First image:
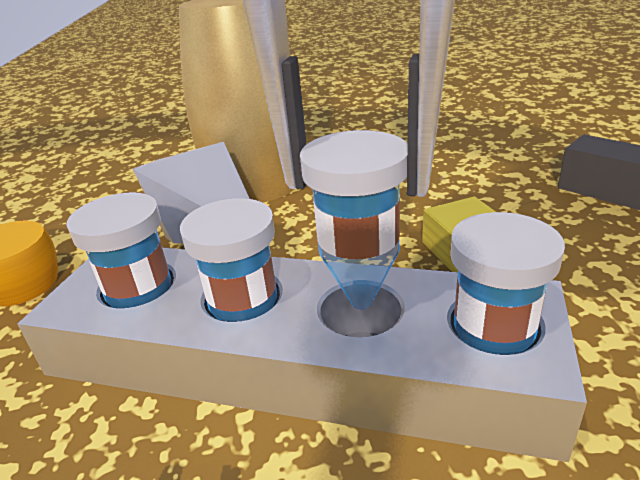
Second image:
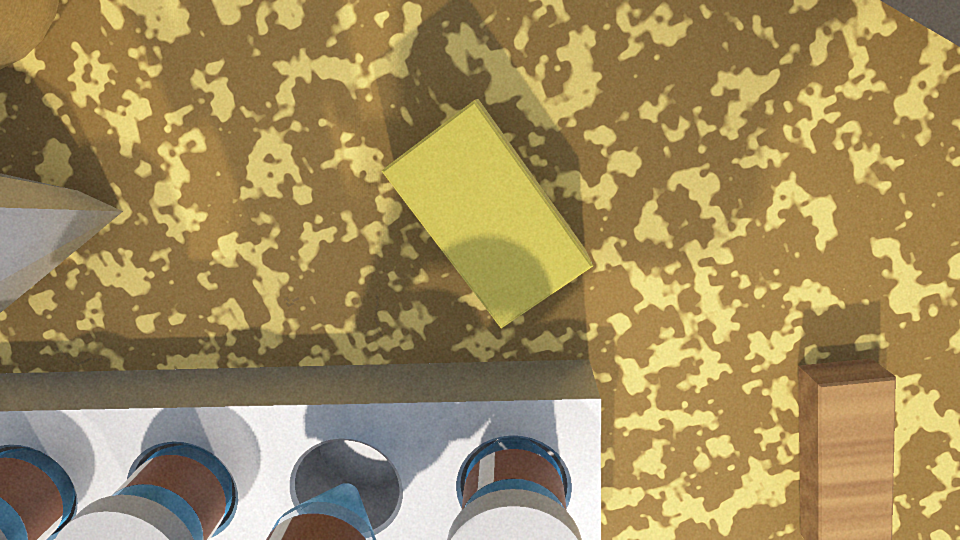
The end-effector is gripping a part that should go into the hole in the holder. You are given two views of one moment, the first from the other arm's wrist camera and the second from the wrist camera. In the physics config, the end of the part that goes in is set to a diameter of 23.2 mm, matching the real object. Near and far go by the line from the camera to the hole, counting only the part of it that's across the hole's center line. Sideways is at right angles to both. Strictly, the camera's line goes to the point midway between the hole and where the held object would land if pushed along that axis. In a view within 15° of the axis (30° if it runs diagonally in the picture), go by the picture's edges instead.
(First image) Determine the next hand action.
It's lined up and straight, so guide it straight in.
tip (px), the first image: (361, 303)
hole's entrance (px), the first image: (360, 306)
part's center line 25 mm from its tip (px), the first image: (358, 235)
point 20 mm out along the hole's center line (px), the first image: (357, 253)
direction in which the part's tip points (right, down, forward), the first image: [0.08, 0.84, 0.54]
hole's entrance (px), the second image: (346, 490)
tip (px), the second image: (346, 494)
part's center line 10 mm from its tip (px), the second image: (336, 519)
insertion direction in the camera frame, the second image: [0.04, -0.25, 0.97]
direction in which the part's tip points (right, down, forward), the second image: [0.04, -0.25, 0.97]
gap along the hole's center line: 1 mm
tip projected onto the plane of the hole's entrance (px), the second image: (348, 490)
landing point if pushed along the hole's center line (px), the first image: (361, 307)
